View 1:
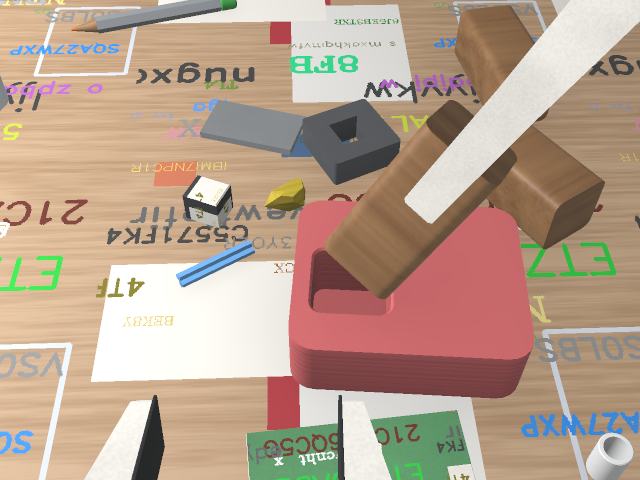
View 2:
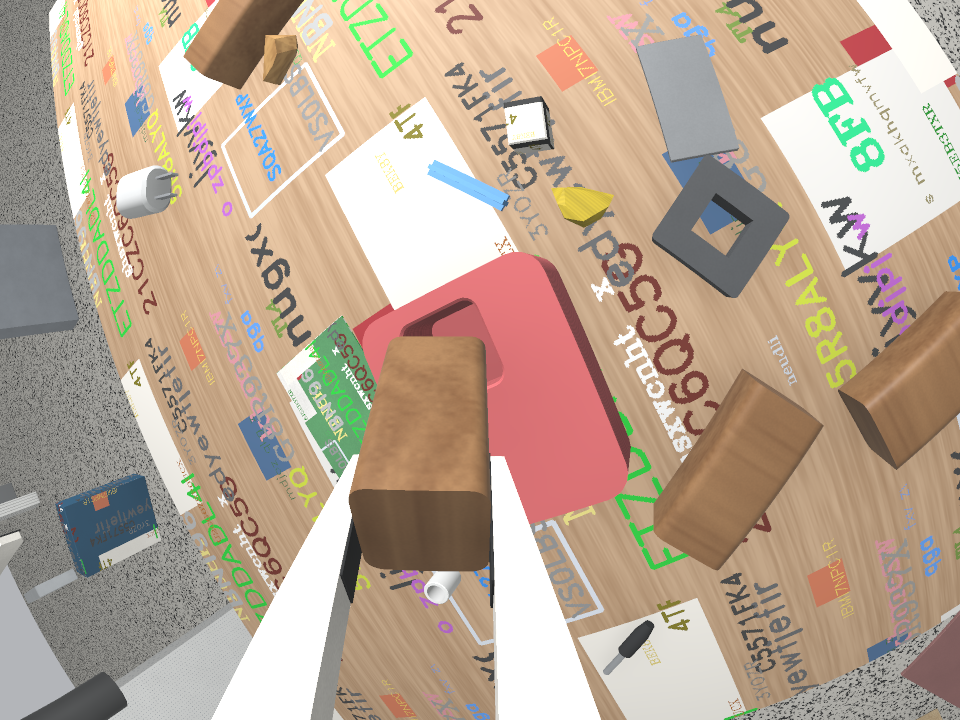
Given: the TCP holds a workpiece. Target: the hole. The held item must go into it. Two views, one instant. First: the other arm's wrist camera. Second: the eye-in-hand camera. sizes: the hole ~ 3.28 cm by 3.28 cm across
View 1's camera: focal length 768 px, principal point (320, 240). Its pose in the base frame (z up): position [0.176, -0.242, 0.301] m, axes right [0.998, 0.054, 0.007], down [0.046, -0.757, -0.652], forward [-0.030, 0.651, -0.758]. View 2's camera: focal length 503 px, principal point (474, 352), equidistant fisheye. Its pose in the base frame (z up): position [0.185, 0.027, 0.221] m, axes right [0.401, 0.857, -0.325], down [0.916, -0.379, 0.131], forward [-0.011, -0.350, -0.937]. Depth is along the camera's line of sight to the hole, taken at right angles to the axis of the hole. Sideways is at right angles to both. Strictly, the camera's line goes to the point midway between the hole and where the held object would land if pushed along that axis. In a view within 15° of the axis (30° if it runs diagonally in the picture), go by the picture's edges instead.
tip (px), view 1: (368, 256)
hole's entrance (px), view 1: (351, 280)
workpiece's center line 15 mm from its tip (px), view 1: (389, 232)
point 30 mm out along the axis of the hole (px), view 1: (354, 232)
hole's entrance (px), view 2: (450, 354)
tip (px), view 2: (437, 377)
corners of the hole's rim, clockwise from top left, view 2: (398, 331), (470, 295), (506, 378), (431, 409)
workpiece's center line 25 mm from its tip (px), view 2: (432, 424)
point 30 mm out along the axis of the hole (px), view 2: (415, 366)
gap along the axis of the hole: 16.8 mm
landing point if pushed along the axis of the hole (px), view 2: (455, 369)
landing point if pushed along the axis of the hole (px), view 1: (366, 281)
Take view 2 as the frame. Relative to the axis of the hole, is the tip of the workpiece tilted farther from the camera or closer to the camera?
farther
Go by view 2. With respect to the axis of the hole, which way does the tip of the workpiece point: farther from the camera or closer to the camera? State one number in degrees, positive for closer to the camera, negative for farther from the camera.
-7
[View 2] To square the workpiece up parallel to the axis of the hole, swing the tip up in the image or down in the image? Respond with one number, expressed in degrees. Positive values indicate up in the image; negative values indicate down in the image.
-30
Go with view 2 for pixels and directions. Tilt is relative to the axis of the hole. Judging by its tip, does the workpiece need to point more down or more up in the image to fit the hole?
down
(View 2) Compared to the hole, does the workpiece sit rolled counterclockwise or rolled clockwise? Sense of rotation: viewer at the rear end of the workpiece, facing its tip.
clockwise
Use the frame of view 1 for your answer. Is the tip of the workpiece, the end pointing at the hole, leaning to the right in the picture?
No
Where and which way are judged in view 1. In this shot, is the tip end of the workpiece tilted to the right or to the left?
It's tilted to the left.
